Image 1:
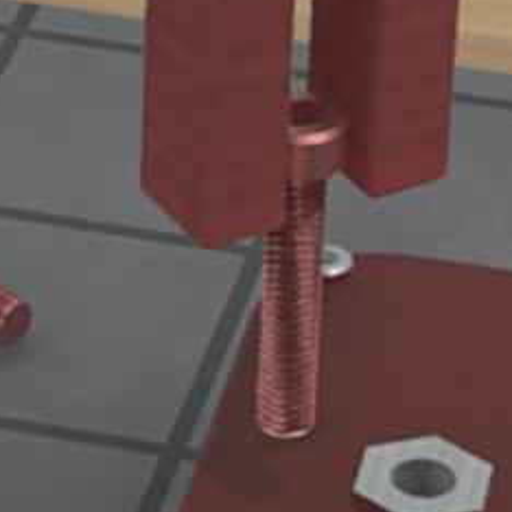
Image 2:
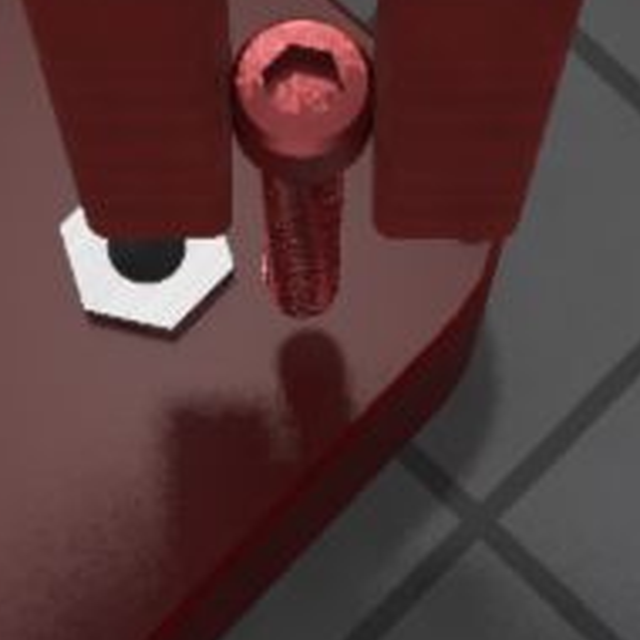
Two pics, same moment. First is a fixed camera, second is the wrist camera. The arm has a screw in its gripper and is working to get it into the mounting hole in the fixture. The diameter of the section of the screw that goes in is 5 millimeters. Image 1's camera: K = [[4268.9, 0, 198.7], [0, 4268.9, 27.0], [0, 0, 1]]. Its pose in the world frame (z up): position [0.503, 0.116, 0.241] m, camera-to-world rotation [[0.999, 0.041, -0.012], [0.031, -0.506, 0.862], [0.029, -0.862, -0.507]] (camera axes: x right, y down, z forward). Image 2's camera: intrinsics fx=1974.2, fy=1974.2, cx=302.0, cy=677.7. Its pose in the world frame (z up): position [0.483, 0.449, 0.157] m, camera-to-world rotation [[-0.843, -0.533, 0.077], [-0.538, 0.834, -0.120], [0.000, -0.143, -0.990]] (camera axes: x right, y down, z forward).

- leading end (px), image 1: (284, 422)
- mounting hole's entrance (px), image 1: (423, 478)
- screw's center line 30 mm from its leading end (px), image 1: (300, 121)
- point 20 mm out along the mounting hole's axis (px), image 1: (436, 283)
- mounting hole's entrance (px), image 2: (146, 246)
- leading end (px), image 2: (302, 285)
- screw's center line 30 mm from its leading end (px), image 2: (302, 88)
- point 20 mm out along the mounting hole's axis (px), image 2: (121, 128)
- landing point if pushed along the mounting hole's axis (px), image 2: (302, 316)
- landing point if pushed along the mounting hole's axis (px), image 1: (281, 483)

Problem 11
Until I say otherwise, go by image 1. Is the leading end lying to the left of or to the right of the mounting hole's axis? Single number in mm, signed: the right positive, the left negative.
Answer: -12.0

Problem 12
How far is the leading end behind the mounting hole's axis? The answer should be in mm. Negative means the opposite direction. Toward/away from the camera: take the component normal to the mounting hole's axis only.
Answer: -2.0

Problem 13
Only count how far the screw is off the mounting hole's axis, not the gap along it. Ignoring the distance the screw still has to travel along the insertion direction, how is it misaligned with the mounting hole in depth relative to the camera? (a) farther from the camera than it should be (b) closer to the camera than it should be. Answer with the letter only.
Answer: b

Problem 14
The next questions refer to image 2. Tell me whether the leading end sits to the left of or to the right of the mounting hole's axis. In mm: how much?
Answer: right, 10.4 mm

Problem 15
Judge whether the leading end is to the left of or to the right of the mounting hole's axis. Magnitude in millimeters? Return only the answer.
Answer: right, 10.4 mm
